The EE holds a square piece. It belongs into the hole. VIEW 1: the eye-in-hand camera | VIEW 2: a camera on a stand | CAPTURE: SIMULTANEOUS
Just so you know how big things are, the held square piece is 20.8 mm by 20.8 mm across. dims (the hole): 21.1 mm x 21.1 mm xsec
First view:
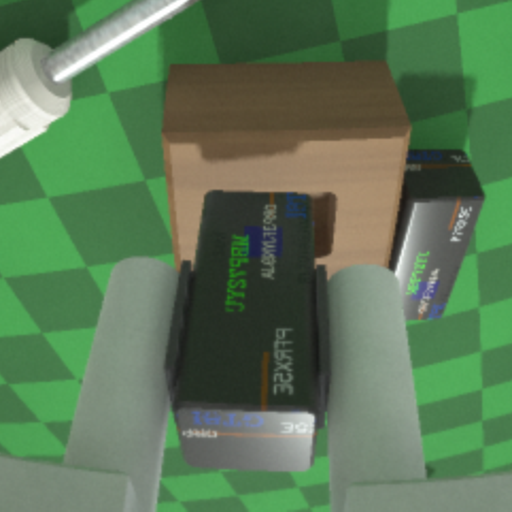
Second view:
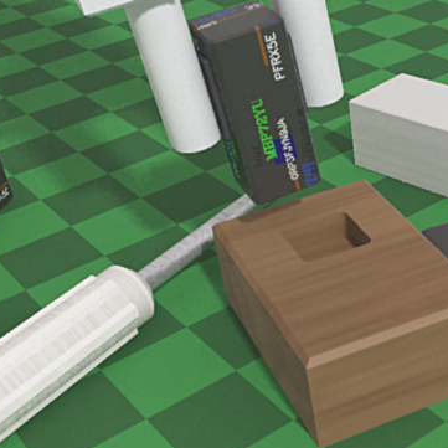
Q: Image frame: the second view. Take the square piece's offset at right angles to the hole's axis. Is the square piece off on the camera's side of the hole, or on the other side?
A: the other side

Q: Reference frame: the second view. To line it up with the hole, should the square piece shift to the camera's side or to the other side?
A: the camera's side

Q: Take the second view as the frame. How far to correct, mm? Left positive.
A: -11.3 mm

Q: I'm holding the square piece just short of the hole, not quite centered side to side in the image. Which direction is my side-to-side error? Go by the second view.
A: Leftward.

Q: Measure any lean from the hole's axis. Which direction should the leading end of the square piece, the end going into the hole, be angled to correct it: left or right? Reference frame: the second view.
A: left

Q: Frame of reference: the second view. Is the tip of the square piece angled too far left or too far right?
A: Too far right

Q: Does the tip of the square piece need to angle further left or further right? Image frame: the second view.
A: Further left
